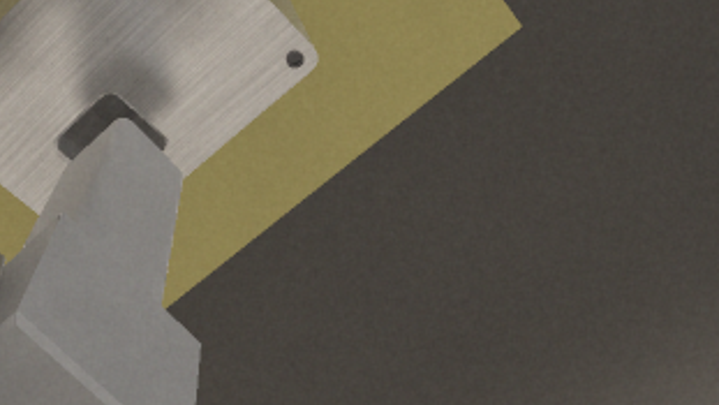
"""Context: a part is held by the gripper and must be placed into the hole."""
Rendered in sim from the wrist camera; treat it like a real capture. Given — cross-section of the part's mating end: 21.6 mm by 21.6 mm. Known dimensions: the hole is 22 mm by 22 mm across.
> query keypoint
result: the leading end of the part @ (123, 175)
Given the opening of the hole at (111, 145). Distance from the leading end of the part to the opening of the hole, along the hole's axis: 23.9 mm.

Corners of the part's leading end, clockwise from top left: (59, 172), (123, 112), (188, 178), (122, 234)
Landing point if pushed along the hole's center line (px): (125, 132)

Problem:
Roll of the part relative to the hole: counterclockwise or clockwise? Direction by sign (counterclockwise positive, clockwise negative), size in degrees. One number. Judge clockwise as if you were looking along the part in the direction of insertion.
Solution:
-1

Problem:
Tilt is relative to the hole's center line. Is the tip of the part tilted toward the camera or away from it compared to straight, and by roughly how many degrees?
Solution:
Away from the camera, 7°

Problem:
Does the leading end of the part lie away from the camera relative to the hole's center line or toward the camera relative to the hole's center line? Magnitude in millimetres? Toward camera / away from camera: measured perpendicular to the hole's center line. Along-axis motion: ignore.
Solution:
Toward, 4.2 mm

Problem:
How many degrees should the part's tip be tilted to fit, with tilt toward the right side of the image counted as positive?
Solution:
-6°

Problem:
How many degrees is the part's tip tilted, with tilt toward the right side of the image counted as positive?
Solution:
6°
